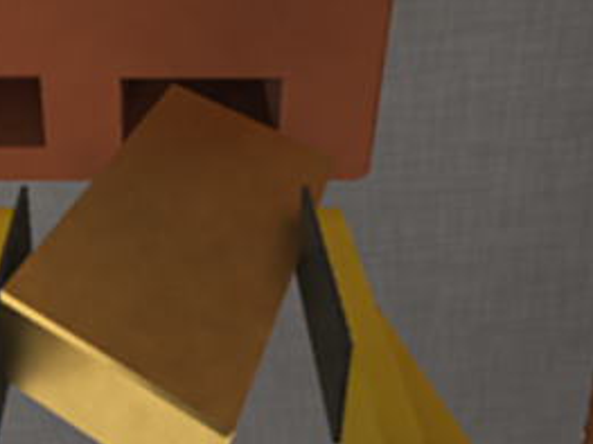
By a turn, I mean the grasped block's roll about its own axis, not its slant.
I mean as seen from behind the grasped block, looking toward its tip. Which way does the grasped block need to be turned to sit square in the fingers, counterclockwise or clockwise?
counterclockwise
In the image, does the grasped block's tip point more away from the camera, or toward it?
away
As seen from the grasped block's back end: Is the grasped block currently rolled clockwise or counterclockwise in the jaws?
clockwise
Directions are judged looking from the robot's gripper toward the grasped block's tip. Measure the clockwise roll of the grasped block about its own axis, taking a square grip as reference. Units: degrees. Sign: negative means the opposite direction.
12.5
